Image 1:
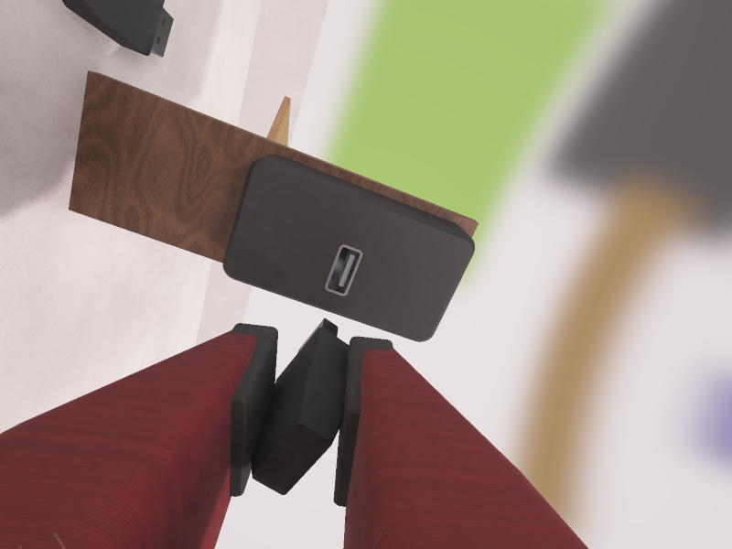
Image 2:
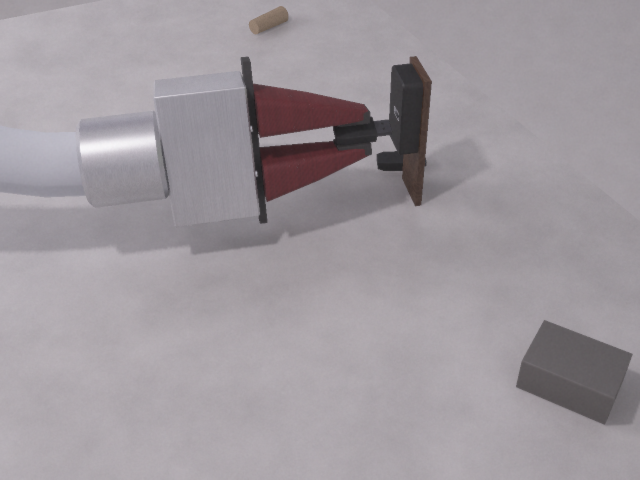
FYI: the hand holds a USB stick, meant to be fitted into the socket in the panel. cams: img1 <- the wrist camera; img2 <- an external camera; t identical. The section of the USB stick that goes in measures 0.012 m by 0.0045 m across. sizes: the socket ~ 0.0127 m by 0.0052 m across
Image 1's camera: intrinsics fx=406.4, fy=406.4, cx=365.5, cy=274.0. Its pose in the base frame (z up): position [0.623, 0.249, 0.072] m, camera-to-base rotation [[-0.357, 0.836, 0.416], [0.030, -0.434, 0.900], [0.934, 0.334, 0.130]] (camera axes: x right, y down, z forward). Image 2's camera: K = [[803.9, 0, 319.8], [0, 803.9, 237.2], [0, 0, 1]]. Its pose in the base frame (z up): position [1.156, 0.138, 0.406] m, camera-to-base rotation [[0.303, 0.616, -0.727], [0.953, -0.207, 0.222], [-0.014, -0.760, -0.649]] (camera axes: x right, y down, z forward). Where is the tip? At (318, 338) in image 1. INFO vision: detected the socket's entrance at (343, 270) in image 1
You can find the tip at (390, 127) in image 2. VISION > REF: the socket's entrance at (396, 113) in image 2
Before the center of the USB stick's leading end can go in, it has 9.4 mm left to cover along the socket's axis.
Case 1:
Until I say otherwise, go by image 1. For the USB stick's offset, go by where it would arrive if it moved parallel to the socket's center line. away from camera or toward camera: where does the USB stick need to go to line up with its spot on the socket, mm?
toward camera, 16.3 mm
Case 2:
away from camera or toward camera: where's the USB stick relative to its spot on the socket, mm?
away from camera, 16.3 mm
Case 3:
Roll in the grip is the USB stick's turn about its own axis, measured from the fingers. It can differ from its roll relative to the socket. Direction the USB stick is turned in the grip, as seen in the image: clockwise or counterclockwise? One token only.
clockwise
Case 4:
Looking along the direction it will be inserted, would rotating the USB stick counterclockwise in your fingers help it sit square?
Yes
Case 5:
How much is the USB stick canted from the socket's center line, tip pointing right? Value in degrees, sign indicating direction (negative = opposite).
0
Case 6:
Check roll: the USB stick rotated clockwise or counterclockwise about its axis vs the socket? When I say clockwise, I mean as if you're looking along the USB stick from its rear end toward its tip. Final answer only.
clockwise
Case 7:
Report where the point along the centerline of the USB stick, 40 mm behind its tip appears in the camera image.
(293, 451)
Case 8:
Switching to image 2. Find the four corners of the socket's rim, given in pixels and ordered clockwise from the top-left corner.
(394, 106), (398, 114), (398, 120), (394, 111)
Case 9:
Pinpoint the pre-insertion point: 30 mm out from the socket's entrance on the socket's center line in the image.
(358, 117)
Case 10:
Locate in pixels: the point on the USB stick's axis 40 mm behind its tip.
(337, 133)
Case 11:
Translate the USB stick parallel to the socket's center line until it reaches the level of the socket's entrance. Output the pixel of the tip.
(402, 125)
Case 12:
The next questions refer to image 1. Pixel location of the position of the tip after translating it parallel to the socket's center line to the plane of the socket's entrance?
(321, 322)
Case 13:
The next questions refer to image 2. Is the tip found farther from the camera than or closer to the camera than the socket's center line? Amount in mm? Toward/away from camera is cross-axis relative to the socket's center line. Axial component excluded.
closer, 13.7 mm
